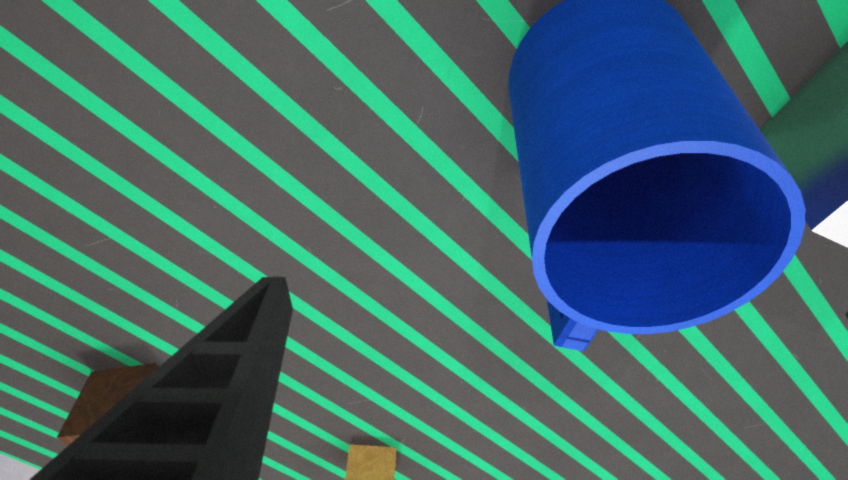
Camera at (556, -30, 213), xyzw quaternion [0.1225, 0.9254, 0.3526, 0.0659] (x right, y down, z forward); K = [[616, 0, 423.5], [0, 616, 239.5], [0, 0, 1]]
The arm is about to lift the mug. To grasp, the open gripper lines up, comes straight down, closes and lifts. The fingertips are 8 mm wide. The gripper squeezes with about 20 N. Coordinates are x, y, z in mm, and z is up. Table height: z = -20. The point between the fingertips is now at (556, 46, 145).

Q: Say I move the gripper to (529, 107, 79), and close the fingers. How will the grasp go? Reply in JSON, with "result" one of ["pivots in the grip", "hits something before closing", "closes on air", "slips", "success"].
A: {"result": "success"}
